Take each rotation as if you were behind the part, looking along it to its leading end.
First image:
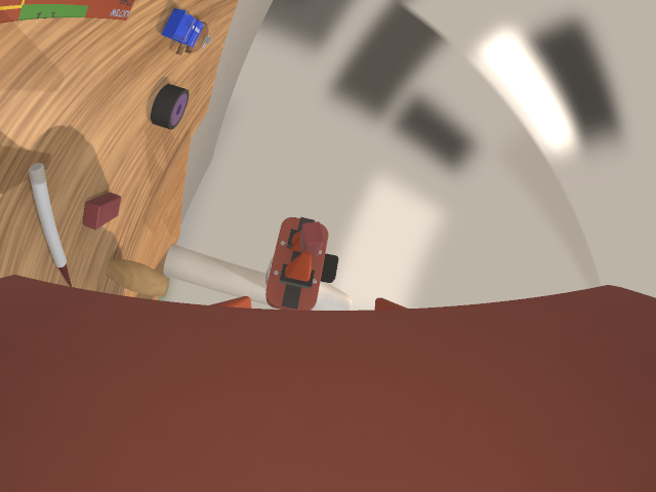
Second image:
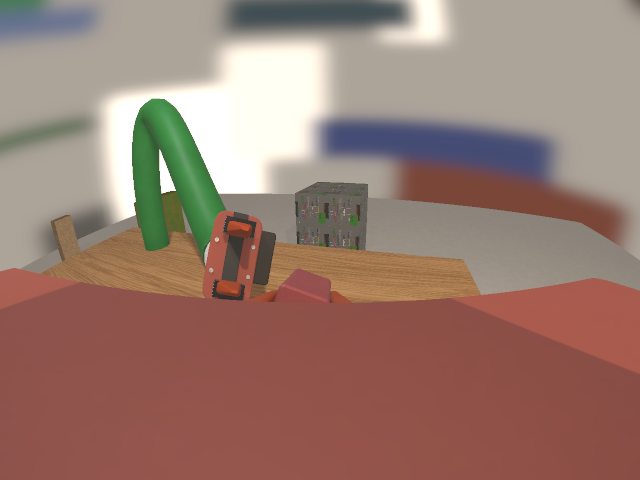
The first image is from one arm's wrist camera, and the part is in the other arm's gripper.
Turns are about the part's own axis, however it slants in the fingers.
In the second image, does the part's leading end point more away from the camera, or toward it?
away
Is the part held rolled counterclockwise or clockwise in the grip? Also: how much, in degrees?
20 degrees clockwise
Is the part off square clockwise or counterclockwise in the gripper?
clockwise
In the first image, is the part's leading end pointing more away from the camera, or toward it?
toward
